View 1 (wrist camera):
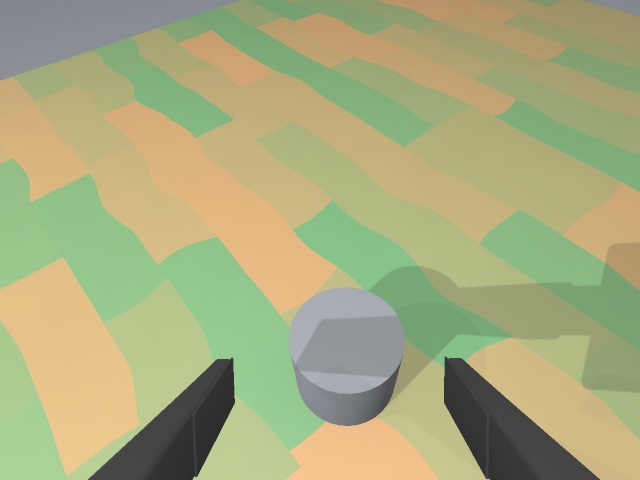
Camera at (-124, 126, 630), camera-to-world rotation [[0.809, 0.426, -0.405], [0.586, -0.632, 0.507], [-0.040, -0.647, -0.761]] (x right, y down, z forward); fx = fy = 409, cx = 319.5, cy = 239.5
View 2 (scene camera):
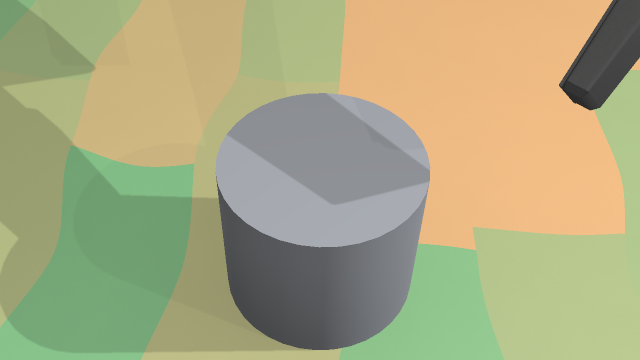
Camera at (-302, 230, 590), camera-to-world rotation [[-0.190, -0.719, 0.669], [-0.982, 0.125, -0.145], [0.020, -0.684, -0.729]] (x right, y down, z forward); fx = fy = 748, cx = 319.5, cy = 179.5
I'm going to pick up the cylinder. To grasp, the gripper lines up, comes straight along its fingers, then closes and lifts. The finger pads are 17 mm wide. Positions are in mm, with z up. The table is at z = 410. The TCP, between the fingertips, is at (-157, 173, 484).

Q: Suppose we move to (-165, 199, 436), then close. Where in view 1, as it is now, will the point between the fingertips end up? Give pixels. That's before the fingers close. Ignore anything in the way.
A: (356, 365)

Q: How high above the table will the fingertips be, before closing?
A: 26 mm

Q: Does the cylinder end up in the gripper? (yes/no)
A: yes

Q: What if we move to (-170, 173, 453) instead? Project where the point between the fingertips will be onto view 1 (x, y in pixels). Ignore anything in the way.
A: (313, 390)
